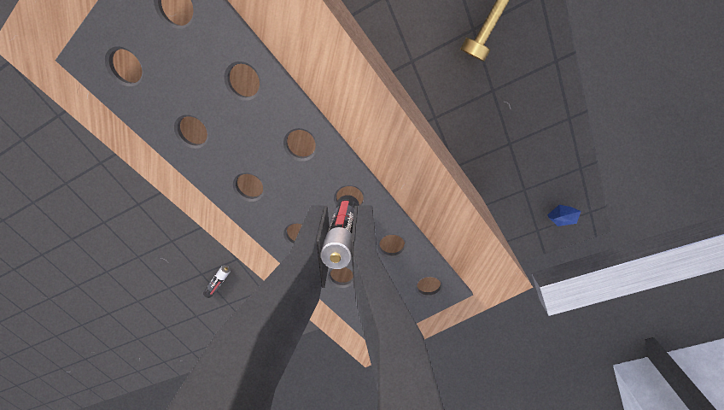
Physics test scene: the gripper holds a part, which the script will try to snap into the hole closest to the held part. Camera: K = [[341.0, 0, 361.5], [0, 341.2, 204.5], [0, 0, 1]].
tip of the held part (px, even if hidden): [348, 205]
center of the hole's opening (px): [349, 199]
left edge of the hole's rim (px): [336, 197]
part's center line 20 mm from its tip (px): [343, 225]
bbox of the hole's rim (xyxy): [335, 187, 363, 211]
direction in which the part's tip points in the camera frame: [0.06, -0.39, 0.92]
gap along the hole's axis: 9.3 mm
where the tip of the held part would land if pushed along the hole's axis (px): [349, 196]
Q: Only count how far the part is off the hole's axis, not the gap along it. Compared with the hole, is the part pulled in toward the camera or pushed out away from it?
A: Pulled in
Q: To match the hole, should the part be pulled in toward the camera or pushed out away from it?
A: Pushed out
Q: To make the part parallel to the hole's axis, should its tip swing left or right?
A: left
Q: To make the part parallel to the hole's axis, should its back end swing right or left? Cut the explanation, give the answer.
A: right
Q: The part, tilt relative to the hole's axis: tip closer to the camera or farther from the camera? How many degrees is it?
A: 5° farther
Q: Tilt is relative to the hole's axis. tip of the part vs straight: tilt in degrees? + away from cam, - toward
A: +5°
